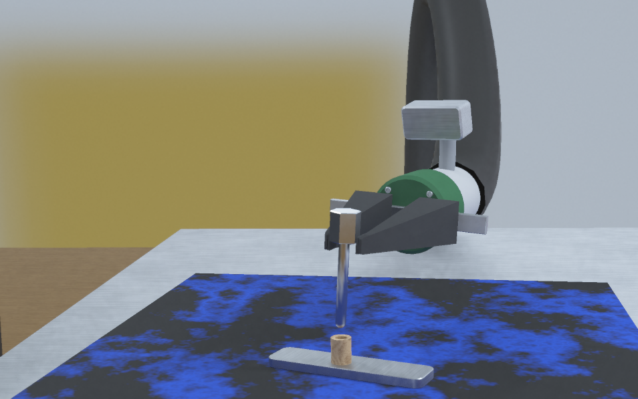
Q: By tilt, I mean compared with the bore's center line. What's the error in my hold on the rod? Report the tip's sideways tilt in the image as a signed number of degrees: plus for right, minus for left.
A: -3.2°
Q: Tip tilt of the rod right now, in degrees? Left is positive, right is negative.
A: +3.2°
